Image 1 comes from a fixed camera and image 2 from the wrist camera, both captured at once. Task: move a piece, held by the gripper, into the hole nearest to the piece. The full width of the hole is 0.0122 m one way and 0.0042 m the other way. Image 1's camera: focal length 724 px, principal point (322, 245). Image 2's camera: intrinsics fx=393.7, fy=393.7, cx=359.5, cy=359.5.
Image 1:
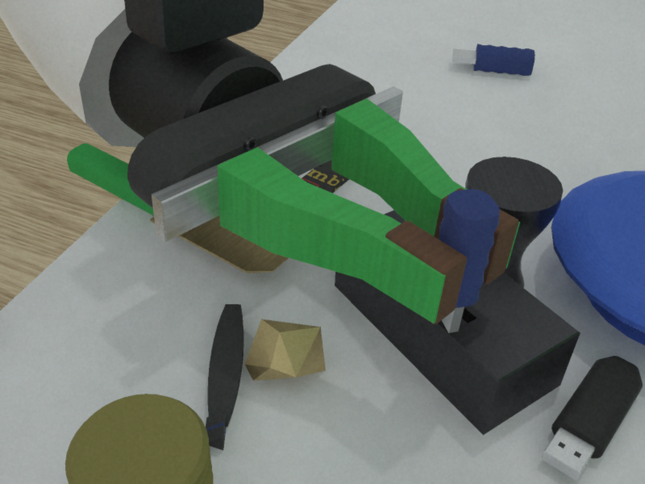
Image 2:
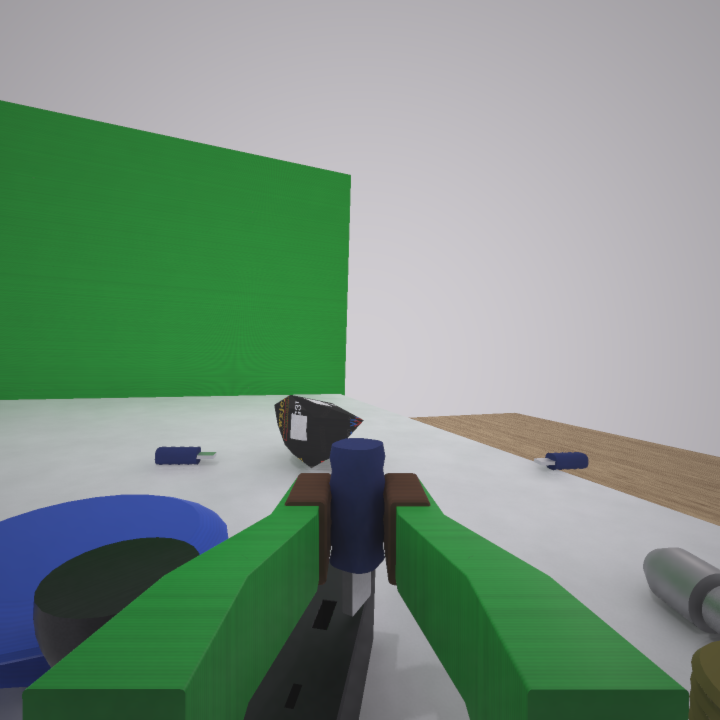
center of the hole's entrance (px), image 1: (459, 309)
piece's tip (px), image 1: (446, 320)
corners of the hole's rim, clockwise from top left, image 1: (442, 300), (451, 296), (476, 317), (467, 322)
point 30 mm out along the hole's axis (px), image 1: (474, 240)
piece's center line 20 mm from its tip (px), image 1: (457, 274)
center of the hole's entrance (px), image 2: (324, 613)
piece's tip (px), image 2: (357, 604)
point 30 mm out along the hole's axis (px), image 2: (327, 510)
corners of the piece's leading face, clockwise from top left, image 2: (361, 592), (370, 595), (352, 616), (343, 613)
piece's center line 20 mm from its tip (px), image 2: (357, 536)
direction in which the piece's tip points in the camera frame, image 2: [0.00, 1.00, 0.02]
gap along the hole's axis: 2.2 mm
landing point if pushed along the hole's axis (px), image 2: (356, 611)
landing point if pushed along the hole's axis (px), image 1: (445, 325)

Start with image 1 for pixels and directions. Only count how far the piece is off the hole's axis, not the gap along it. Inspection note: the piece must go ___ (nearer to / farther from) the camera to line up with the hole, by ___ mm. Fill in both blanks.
Farther from, 8.7 mm

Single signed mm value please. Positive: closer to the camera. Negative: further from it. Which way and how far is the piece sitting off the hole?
8.7

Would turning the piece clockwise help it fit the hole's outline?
No.

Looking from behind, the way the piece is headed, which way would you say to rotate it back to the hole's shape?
Counterclockwise.

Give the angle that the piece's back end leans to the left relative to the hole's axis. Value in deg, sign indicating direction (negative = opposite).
-1.1

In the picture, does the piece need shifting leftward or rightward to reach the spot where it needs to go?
It needs shifting rightward.

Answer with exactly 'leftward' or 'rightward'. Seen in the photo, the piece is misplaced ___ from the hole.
leftward

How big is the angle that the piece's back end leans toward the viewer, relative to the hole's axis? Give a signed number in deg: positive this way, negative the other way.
-1.1

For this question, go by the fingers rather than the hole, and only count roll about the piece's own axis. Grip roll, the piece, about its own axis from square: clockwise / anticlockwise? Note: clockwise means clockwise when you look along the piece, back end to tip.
clockwise
